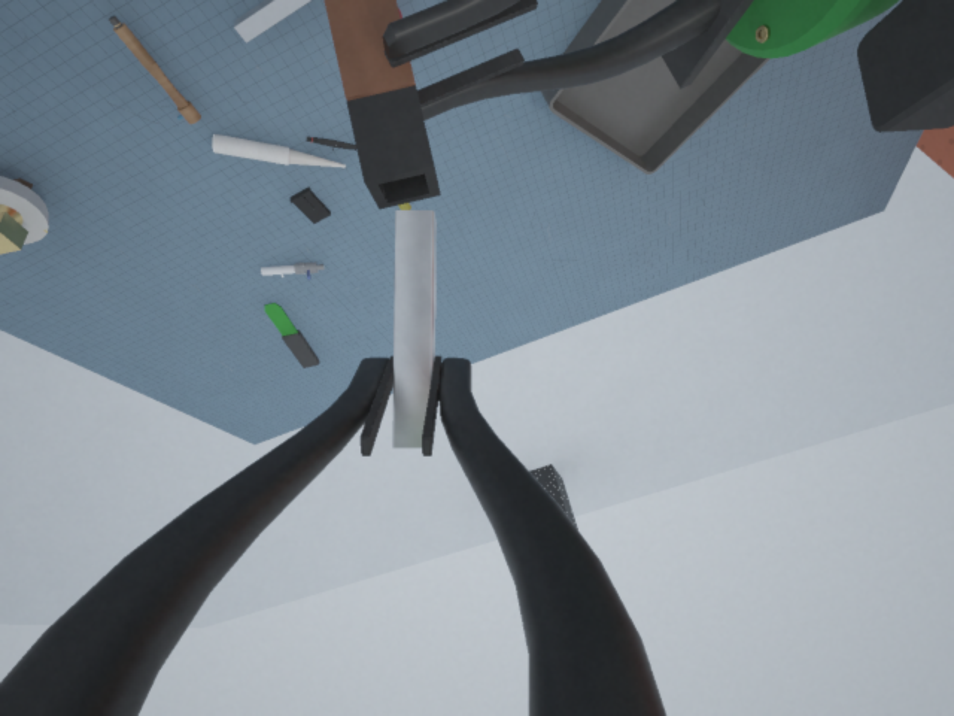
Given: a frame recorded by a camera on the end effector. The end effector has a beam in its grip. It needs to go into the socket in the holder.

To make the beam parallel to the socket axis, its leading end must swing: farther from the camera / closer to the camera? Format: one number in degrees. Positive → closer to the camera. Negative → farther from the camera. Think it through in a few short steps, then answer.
If it were straight, the beam would be seen about 68° from end-on
It's seen about 71° from end-on
Its rear end leans 71 - 68 = 3° farther from the camera, so its leading end points closer to the camera
Answer: -3
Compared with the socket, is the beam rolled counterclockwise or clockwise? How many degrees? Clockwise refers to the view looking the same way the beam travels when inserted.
2° clockwise
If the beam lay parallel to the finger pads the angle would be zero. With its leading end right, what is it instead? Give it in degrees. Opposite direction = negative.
0
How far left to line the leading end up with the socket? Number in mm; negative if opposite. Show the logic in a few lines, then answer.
Leading end at (416, 217), socket at (405, 189)
Gap along the axis ≈ 6.5 mm
Pushed straight in, it lands at (411, 194)
Its miss has a component of 5.0 px right
Scale that way ≈ 3.82 px/mm
Offset = 5.0 / 3.82 = 1.3 mm
Answer: 1.3
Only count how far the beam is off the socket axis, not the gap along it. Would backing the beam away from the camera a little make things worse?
Yes
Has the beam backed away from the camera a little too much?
Yes
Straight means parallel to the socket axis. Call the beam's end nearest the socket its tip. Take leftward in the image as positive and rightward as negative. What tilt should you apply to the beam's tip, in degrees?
13°
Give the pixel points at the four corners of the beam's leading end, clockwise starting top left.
(394, 210), (434, 210), (436, 223), (400, 223)
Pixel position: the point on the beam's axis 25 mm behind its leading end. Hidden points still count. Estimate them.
(415, 310)
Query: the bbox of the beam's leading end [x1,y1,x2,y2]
[394, 210, 436, 223]
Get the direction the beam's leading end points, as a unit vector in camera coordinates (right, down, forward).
[0.00, -1.00, 0.06]
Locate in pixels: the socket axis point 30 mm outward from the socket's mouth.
(430, 300)
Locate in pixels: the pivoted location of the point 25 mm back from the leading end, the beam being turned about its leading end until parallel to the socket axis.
(437, 308)
